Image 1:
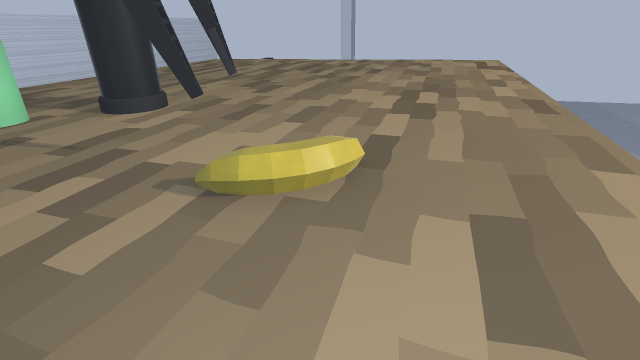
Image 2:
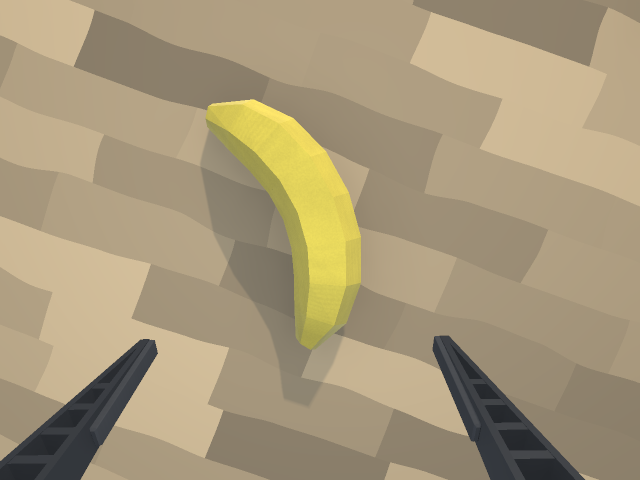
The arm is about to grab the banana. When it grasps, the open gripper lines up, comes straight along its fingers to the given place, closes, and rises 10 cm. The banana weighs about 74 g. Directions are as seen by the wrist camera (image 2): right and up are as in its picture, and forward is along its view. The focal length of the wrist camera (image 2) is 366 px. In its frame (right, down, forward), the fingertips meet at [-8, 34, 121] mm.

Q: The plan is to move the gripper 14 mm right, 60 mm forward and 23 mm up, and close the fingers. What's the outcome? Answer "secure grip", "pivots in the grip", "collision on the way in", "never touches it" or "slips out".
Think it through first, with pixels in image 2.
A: Open fingertips: [240, 264] and [424, 261]
Their height above the table: 9 mm
Way in: clear.
The fingers overlap it by 21 mm from their tips.
Width at the pads: 32 mm
Once gripped, the pads press on it head-on.
Weight: about 74 g
Center of mass: [302, 212]
The pads can hold that.
Answer: secure grip
